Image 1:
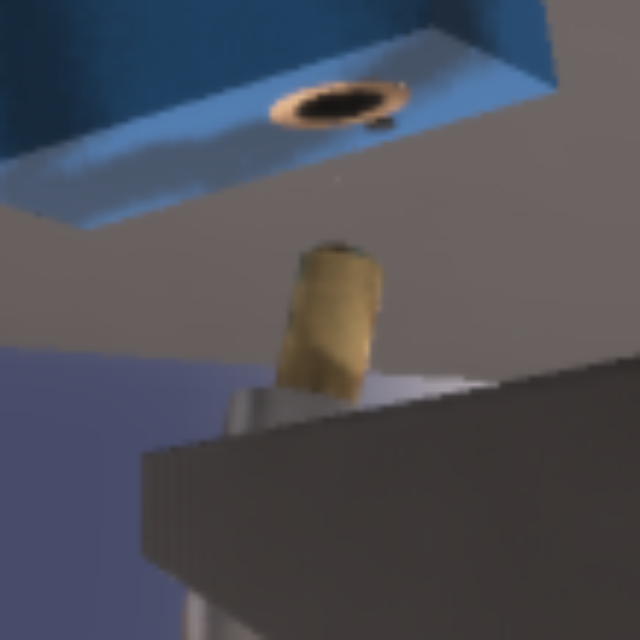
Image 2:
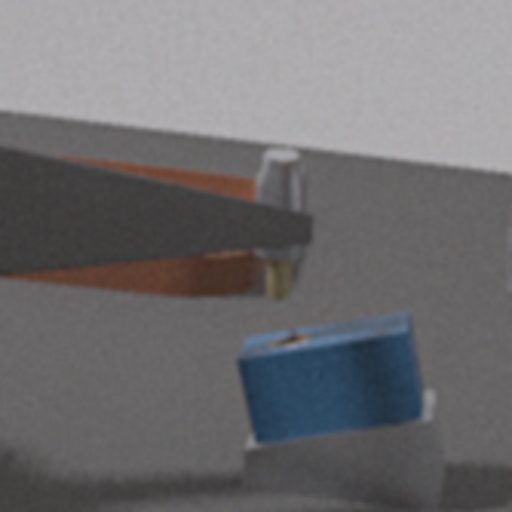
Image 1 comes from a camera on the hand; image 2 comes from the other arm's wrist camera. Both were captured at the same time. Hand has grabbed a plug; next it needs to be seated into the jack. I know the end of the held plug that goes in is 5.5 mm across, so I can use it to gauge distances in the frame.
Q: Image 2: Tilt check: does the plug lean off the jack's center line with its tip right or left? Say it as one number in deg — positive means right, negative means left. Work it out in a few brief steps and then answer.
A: Tip at (278, 296)
30 mm back along its center line: (281, 166)
If it were straight, that would be at (249, 160)
The difference has a component of 29.6 px right
At about 4.75 px/mm, that's 29.6 / 4.75 = 6.2 mm
Its tail end leans asin(6.2 / 30) = 12° that way, so its tip points left
Answer: -12
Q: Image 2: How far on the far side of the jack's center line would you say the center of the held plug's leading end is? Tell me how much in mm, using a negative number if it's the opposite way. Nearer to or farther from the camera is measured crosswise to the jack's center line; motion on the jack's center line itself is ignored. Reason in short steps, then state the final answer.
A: Image 2: tip at (278, 296), jack at (290, 340)
Image 1: tip at (344, 254), jack at (339, 104)
Let g be the gap along the axis, d the offset away from image 2's camera, and s the offset to the right in image 2
s ≈ -0.7 mm
In image 2 it looks 10.0 mm out along the axis: 0.97 g + 0.23 d = 10.0
In image 1 it looks -1.1 mm across the axis (right is positive): 0.58 d - 0.82 s = -1.1
Solving: g = 11.0 mm, d = -2.9 mm
Answer: -2.9
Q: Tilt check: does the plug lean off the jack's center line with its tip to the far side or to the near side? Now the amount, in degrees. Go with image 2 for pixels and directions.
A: far side, 15 degrees
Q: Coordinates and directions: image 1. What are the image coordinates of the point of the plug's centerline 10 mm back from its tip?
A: (314, 401)
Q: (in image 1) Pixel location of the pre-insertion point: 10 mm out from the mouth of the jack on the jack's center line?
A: (360, 249)
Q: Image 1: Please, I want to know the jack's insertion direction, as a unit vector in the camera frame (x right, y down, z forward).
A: [-0.12, -0.96, 0.26]
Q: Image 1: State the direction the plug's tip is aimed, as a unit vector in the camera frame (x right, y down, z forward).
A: [0.21, -0.92, 0.32]
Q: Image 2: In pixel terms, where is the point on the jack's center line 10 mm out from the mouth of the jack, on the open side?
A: (281, 297)
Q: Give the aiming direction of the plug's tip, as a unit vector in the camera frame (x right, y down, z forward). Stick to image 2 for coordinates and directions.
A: [-0.07, 0.82, 0.56]
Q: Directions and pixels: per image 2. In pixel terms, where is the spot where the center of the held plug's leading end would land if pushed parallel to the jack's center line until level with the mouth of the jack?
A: (288, 344)
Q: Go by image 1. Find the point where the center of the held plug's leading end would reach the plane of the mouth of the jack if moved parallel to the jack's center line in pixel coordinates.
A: (321, 94)
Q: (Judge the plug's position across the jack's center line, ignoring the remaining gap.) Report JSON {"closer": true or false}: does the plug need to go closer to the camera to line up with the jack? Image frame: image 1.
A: {"closer": false}
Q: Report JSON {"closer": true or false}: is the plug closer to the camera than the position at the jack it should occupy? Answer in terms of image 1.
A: {"closer": true}
